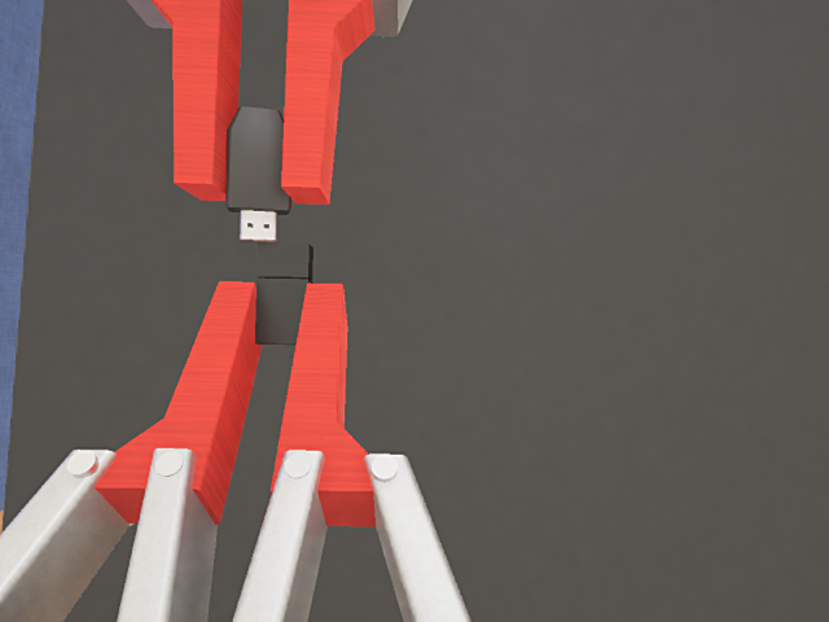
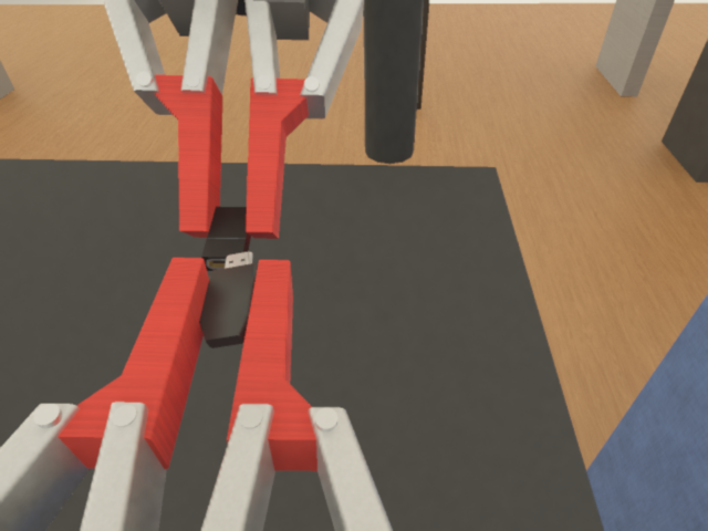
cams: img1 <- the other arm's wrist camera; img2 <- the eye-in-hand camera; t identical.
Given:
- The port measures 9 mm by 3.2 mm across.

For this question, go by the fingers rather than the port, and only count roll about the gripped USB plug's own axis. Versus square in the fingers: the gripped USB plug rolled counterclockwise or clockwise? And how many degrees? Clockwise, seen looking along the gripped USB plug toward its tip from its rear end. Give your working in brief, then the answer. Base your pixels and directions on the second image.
Across its tip, its midline runs from (227, 258) to (253, 253)
Square in the fingers, that would run from (226, 255) to (253, 255)
So it's rolled about 14° counterclockwise
So: counterclockwise, 14°

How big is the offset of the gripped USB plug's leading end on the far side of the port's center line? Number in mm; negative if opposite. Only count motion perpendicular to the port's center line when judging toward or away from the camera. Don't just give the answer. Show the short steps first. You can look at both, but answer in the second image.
The second image: tip at (240, 255), port at (223, 264)
The first image: tip at (258, 240), port at (286, 245)
Let g be the gap along the axis, d the offset away from the second image's camera, and s the offset to the right in the second image
s ≈ 4.3 mm
In the second image it looks -3.5 mm out along the axis: 0.74 g + 0.67 d - 0.01 s = -3.5
In the first image it looks 0.6 mm out along the axis: 0.99 g - 0.13 d - 0.07 s = 0.6
Solving: g = 0.2 mm, d = -5.4 mm
So: -5.4

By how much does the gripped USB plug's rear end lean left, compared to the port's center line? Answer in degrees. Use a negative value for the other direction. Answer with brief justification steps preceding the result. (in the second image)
Tip at (240, 255)
30 mm back along its center line: (225, 339)
If it were straight, that would be at (223, 338)
The difference has a component of 2.3 px right
At about 3.99 px/mm, that's 2.3 / 3.99 = 0.6 mm
Its rear end leans asin(0.6 / 30) = 1° that way, so its tip points left
So: -1

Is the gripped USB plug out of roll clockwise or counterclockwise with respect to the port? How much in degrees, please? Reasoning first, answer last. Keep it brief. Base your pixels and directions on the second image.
Across its tip, its midline runs from (227, 258) to (253, 253)
Matched to the port, that would run from (226, 255) to (253, 255)
So it's rolled about 14° counterclockwise
So: counterclockwise, 14°
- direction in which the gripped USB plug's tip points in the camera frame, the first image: [0.00, 1.00, -0.04]
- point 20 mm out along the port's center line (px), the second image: (211, 316)
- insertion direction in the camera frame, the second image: [-0.02, -0.73, 0.69]
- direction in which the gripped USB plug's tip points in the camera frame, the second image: [-0.04, -0.73, 0.68]
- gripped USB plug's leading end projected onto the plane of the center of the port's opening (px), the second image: (240, 255)
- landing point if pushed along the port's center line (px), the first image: (258, 241)

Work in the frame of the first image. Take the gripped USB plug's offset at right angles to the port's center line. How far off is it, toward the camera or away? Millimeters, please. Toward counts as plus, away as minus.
+2.6 mm

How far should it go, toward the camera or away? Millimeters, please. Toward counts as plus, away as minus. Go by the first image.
-2.6 mm
